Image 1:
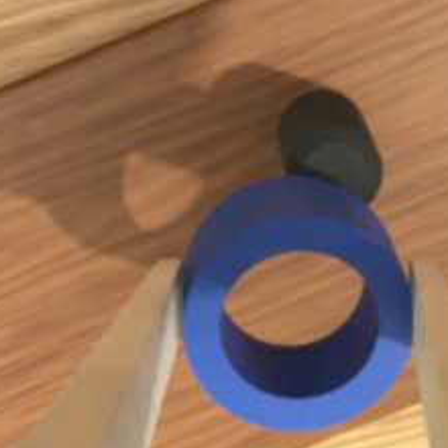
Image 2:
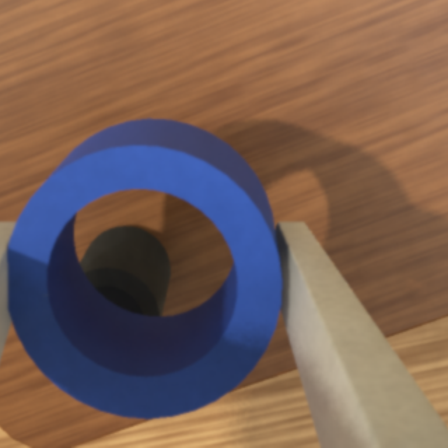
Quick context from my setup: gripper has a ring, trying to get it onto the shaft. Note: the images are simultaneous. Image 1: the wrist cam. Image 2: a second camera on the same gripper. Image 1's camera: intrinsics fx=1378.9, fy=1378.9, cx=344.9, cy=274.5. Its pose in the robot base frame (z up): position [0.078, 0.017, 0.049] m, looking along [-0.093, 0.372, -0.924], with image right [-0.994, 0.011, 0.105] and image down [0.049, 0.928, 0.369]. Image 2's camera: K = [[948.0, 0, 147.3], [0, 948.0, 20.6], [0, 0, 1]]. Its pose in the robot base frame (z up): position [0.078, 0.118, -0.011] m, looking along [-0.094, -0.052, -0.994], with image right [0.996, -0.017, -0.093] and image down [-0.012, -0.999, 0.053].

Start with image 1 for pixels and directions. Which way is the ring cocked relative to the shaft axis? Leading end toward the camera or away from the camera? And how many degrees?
Away, 1 degree
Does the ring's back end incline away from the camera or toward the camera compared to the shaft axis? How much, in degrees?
Toward, 1 degree
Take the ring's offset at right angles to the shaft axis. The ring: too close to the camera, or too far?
Too far
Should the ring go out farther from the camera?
No
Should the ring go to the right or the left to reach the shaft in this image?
The right
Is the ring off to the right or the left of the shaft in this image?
The left
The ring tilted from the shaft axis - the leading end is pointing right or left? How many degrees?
0 degrees
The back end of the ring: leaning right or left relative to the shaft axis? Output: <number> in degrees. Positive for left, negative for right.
0
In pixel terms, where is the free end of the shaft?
(336, 177)
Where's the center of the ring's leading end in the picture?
(290, 278)
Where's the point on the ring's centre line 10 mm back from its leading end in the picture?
(296, 306)
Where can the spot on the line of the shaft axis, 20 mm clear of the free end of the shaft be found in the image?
(352, 227)
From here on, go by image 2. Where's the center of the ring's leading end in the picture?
(155, 236)
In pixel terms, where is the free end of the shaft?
(106, 323)
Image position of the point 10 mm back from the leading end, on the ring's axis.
(147, 262)
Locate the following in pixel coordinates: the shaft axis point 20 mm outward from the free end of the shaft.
(80, 393)
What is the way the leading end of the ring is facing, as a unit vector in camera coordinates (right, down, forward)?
[0.09, -0.06, 0.99]
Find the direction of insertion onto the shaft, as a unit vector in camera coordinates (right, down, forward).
[0.09, -0.05, 0.99]
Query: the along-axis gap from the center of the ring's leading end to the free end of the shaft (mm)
4.3 mm
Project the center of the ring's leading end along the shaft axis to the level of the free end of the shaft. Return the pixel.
(158, 226)
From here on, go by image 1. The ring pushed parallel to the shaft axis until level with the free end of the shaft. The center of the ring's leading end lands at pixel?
(288, 266)
